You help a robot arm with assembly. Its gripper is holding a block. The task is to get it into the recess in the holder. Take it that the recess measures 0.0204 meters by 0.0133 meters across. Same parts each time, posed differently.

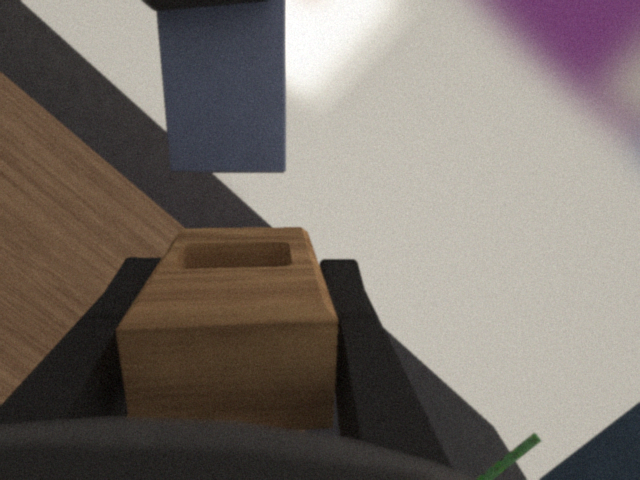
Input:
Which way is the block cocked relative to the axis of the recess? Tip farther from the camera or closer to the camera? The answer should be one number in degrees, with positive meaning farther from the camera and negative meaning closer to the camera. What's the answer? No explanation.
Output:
0

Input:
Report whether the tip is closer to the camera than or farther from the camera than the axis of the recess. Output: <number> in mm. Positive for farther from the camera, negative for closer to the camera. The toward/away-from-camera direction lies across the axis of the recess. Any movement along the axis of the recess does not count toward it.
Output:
0
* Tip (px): x=231, y=167
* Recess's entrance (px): x=235, y=254

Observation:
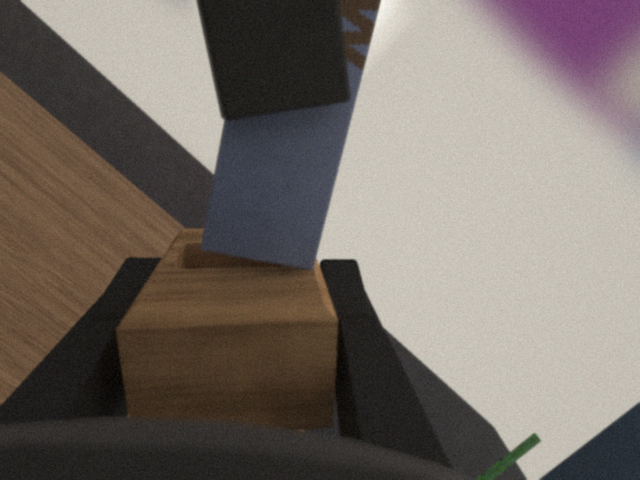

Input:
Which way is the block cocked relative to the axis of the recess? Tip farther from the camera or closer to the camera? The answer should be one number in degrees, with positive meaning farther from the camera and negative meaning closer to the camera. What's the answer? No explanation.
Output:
-3

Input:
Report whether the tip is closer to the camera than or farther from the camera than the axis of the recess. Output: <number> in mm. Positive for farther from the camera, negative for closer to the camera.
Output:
-6
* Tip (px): x=257, y=251
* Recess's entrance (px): x=235, y=254

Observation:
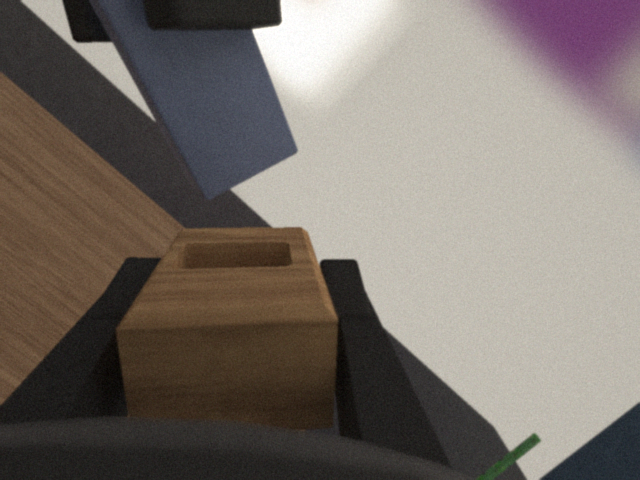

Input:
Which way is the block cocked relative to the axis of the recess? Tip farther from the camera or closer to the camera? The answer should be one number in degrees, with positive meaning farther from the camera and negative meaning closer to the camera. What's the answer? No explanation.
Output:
10

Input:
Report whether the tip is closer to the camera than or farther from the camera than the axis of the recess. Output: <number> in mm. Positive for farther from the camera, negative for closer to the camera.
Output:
3
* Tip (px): x=244, y=170
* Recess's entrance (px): x=235, y=254
